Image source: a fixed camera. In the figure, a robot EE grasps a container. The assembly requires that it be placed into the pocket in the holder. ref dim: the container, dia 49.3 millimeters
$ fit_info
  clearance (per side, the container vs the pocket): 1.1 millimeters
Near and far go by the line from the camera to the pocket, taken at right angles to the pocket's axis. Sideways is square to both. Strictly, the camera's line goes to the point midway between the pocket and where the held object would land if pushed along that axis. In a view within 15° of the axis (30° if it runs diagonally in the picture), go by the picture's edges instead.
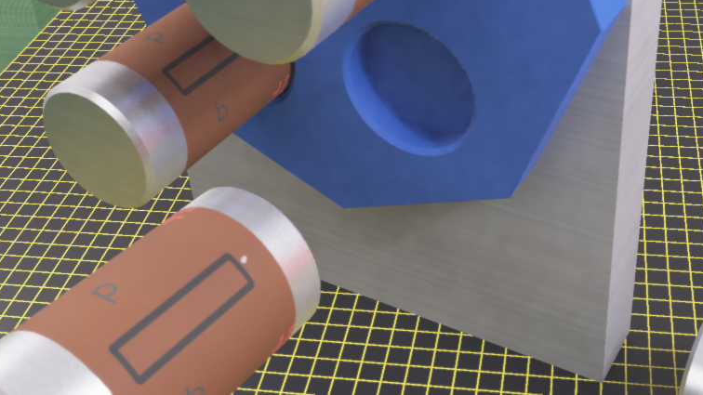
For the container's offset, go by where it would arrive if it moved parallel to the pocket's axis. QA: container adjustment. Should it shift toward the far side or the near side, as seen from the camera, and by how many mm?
Near side, 7.5 mm

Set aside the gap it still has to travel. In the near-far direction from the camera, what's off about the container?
It's too far from the camera.

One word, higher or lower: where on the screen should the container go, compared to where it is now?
higher

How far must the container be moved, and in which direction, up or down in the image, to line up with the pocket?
4.5 mm up

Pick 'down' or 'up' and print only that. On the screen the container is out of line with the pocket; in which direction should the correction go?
up

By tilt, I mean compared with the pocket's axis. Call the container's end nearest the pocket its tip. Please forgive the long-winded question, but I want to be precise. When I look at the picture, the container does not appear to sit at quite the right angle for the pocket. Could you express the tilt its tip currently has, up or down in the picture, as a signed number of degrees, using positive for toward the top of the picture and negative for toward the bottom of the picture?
-4°

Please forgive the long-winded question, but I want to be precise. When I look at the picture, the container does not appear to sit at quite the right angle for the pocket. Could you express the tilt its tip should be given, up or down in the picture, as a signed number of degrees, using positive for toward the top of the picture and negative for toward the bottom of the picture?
+4°
